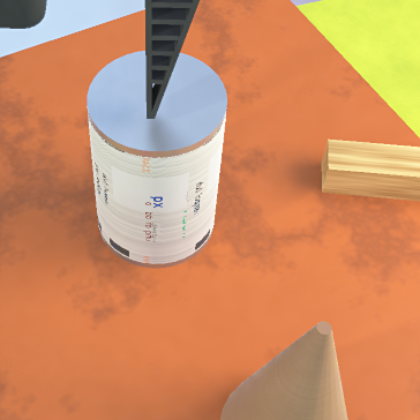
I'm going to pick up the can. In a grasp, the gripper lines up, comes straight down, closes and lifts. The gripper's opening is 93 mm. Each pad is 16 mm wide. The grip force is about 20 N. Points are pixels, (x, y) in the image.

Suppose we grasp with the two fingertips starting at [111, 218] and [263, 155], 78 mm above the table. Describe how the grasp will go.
It slips out as the fingers close.
